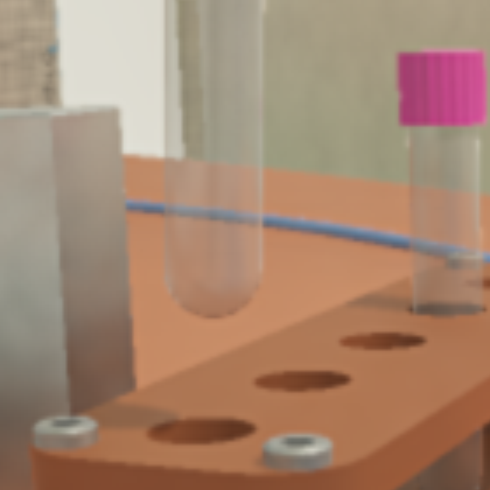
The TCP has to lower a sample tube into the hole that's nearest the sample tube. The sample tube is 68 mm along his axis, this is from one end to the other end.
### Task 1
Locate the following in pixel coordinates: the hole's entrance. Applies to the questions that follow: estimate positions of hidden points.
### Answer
[200, 430]
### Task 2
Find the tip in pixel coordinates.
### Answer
[212, 317]
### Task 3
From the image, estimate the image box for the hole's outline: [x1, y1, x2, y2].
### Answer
[145, 417, 256, 444]
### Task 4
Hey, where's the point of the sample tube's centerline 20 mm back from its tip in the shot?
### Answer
[213, 125]
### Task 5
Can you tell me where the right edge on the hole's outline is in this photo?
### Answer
[256, 428]
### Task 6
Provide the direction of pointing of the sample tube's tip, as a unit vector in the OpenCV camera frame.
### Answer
[0.00, 0.97, 0.25]
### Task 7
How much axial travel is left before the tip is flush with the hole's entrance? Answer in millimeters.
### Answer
12 mm
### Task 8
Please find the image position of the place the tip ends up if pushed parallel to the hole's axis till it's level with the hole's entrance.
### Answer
[217, 429]
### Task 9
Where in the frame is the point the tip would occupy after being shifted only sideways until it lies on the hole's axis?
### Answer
[195, 318]
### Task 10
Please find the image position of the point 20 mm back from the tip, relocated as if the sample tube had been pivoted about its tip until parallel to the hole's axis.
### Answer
[203, 126]
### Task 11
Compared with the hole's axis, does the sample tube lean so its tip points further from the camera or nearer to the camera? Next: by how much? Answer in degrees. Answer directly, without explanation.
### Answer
2° nearer
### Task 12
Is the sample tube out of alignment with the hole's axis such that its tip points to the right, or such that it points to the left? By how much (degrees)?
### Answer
3° left
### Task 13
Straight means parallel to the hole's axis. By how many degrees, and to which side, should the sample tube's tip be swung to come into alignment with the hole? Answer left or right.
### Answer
3 degrees, right
